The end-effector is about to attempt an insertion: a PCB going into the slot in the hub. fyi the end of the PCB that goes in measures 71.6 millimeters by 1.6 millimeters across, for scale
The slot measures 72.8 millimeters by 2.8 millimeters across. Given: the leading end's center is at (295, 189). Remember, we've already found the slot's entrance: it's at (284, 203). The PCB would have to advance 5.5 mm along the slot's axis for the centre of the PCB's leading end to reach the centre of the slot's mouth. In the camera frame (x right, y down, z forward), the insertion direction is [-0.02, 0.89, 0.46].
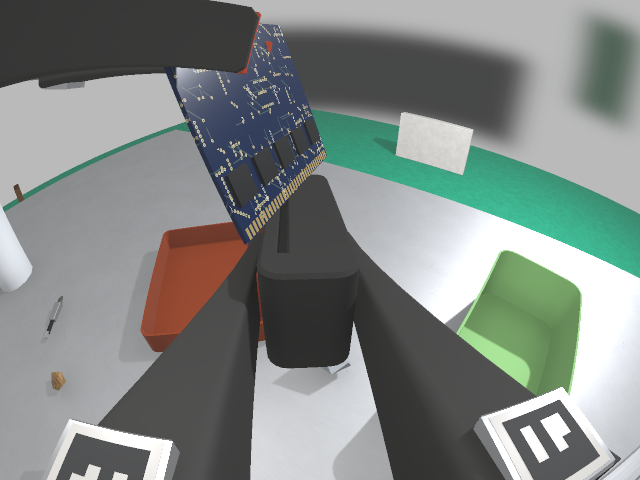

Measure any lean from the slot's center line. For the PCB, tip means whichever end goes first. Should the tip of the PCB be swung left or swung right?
It should be swung left.

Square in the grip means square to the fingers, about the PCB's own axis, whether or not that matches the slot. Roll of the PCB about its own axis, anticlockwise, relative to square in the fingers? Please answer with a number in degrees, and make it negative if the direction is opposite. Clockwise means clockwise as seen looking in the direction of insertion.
-25

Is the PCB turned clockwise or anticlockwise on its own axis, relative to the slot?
Clockwise
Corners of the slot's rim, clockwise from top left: (282, 177), (288, 177), (287, 251), (276, 251)
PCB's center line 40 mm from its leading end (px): (255, 86)
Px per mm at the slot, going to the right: 2.7
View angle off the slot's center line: 69°
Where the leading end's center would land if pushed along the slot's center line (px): (295, 203)
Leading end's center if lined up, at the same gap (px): (283, 189)
